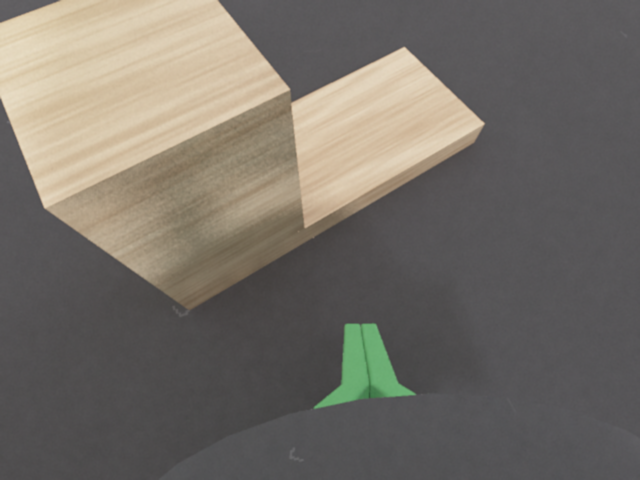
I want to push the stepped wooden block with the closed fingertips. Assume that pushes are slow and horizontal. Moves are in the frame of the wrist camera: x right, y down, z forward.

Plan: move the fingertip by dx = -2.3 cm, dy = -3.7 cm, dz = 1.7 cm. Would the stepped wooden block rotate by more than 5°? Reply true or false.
true

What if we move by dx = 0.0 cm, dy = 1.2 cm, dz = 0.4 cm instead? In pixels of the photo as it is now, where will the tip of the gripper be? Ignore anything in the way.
(358, 378)

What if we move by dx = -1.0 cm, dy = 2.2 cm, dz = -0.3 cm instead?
(324, 427)
